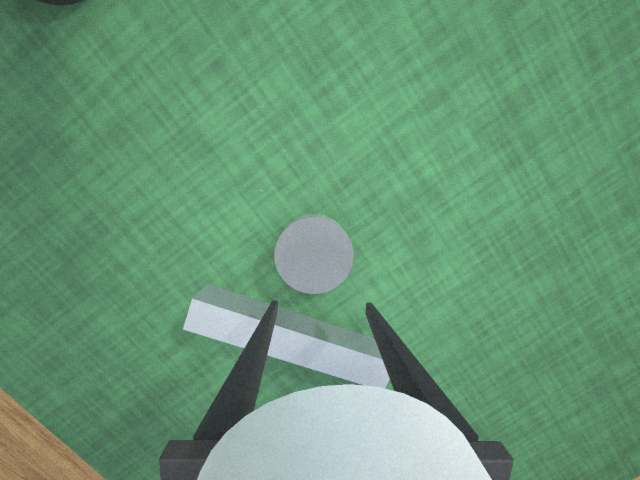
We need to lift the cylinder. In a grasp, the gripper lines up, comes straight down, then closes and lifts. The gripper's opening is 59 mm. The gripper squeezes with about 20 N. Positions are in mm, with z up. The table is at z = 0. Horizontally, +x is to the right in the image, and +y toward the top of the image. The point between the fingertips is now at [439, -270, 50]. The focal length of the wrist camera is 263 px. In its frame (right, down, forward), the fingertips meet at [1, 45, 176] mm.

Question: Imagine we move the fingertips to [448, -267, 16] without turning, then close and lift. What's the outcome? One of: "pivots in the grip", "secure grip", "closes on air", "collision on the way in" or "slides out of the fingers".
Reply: collision on the way in

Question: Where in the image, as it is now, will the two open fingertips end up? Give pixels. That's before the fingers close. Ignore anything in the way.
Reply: [293, 284] and [367, 286]

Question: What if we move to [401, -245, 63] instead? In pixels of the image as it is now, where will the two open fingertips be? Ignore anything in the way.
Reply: [209, 276] and [308, 279]

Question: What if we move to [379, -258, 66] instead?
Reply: [172, 300] and [272, 302]
